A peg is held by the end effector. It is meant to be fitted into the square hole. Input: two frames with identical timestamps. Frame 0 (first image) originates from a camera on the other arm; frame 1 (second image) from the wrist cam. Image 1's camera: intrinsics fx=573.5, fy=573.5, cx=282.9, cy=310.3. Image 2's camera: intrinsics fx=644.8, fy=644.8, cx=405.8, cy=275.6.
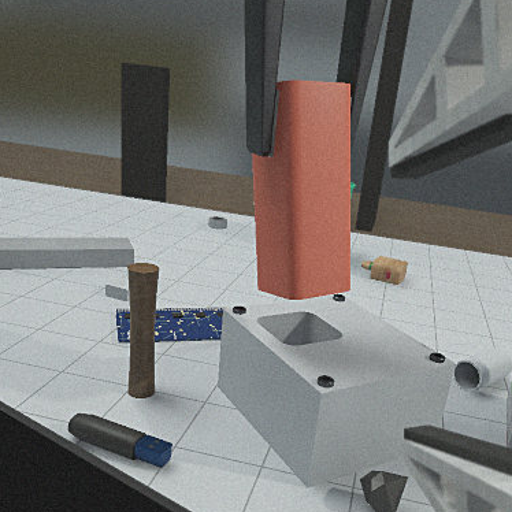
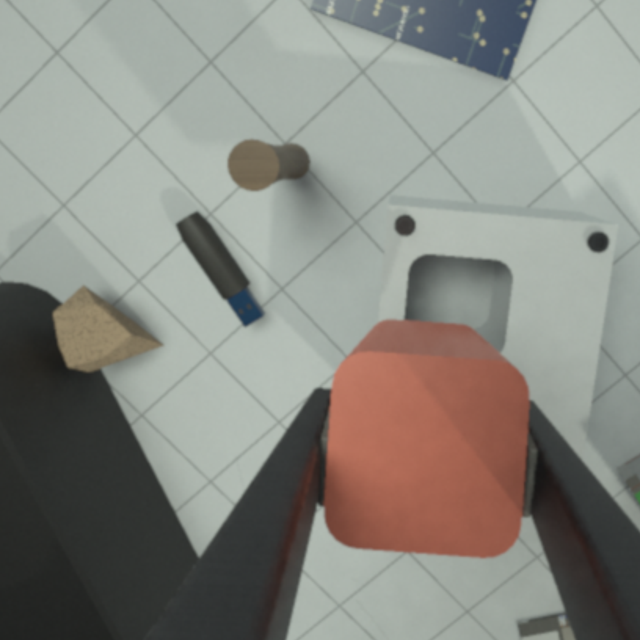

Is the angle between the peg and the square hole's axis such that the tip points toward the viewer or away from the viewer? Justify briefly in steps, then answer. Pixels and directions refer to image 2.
If it were straight, the peg would be seen about 20° from end-on
It's seen about 9° from end-on
Its tail end leans 20 - 9 = 11° toward the viewer, so its tip points away from the viewer
Answer: Away
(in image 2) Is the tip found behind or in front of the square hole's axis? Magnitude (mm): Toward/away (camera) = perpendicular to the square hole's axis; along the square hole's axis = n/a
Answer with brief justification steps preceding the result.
Image 2: tip at [422, 376], square hole at [457, 308]
Image 1: tip at [303, 289], square hole at [299, 327]
Let g be the gap along the axis, d the offset away from image 2's camera, and s the offset to the right in image 2
s ≈ -13.9 mm
In image 2 it looks 14.2 mm out along the axis: 0.25 g + 0.96 d + 0.13 s = 14.2
In image 1 it looks 15.4 mm out along the axis: 0.92 g - 0.24 d + 0.32 s = 15.4
Solving: g = 24.3 mm, d = 10.4 mm
Answer: Behind, 10.4 mm
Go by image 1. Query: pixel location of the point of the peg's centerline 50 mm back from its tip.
[300, 160]
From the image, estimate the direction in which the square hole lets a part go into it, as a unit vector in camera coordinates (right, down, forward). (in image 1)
[-0.11, 0.92, 0.38]
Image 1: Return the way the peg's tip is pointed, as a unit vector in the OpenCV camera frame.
[0.03, 0.97, 0.24]
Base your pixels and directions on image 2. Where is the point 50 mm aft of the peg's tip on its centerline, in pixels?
[424, 417]
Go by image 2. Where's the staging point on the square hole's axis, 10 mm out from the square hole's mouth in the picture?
[460, 316]
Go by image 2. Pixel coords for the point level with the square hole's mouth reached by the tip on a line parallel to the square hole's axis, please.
[419, 349]
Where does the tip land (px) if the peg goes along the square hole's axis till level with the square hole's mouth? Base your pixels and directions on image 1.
[296, 343]
